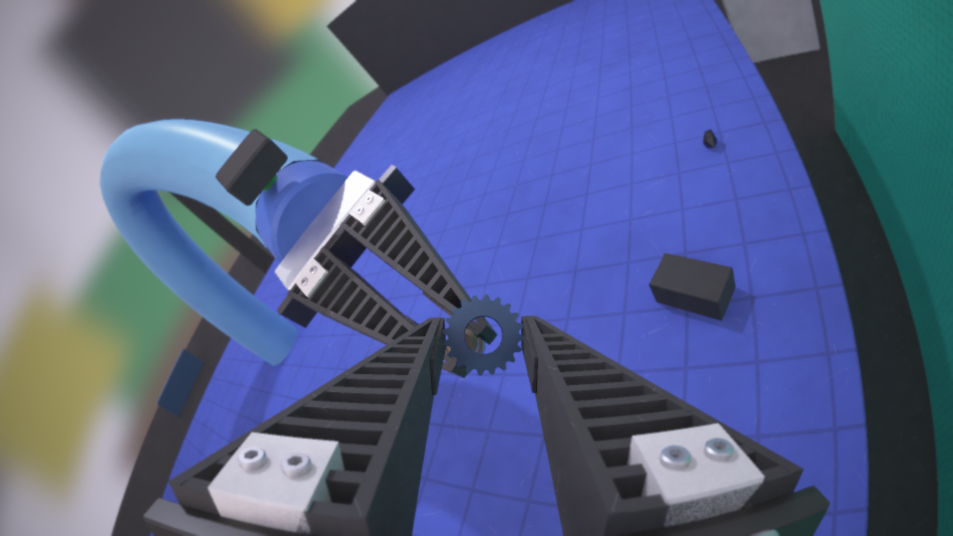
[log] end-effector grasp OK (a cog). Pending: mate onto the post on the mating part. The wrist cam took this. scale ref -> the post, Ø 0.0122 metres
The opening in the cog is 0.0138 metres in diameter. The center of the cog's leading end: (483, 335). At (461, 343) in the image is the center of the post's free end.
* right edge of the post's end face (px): (472, 343)
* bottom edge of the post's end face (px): (461, 353)
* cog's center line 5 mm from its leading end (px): (483, 335)
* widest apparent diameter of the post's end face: 21 px
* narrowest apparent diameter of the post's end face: 21 px
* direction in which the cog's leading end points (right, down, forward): [0.00, 0.17, 0.99]
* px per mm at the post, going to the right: 2.6
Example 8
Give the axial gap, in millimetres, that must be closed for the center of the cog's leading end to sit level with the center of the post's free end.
Hard to tell when looking along the axis: about 0 to 11 mm. A side view would settle it.
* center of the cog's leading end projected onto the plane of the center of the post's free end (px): (483, 335)
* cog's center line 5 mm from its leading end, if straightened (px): (483, 334)
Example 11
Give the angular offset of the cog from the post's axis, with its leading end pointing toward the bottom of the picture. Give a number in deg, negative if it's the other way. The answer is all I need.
-1
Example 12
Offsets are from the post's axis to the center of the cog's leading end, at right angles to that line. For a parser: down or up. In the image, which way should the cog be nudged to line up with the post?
down
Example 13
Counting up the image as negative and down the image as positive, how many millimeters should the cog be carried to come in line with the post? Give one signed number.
+3 mm
